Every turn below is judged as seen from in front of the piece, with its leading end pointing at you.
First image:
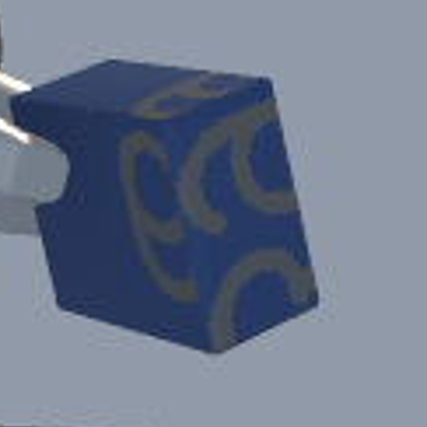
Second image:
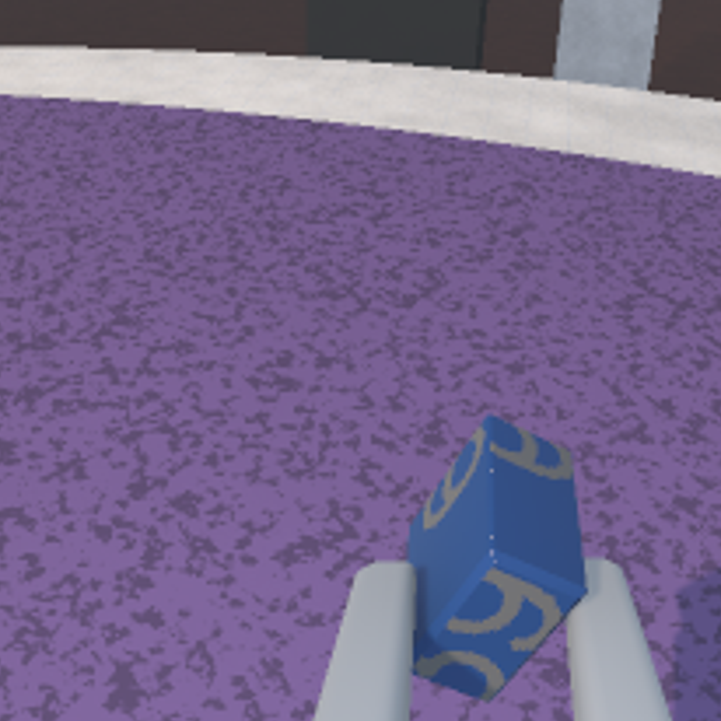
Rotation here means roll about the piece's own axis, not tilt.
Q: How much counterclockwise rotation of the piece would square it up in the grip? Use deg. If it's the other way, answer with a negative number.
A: -30.9
